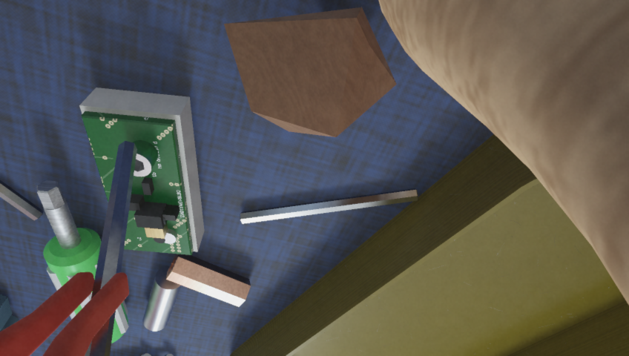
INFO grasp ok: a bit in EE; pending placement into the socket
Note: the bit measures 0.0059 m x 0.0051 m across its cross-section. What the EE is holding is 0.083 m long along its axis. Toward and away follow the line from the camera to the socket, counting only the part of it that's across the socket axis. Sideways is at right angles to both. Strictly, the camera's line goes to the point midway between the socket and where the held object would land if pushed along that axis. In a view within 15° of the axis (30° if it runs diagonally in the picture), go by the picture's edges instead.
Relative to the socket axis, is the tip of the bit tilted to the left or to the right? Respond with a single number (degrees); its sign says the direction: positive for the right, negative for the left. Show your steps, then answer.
Tip at (128, 146)
50 mm back along its center line: (108, 274)
If it were straight, that would be at (51, 264)
The difference has a component of 54.0 px to the right
At about 4.29 px/mm, that's 54.0 / 4.29 = 12.6 mm
Its back end leans asin(12.6 / 50) = 15° that way, so its tip points to the left
Answer: -15
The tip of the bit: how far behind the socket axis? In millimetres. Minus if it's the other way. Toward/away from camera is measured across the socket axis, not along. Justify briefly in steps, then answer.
Tip at (128, 146), socket at (136, 165)
Gap along the axis ≈ 3.1 mm
Pushed straight in, it lands at (131, 141)
Its miss has a component of 19.0 px toward the viewer
Scale that way ≈ 2.07 px/mm
Offset = 19.0 / 2.07 = 9.2 mm
Answer: -9.2
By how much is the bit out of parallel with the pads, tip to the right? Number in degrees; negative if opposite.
-13
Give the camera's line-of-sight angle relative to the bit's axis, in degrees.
42
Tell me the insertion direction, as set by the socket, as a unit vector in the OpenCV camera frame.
[0.03, -0.64, 0.77]
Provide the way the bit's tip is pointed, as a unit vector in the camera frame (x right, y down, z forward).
[-0.20, -0.71, 0.67]
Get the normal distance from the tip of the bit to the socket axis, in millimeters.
10.6
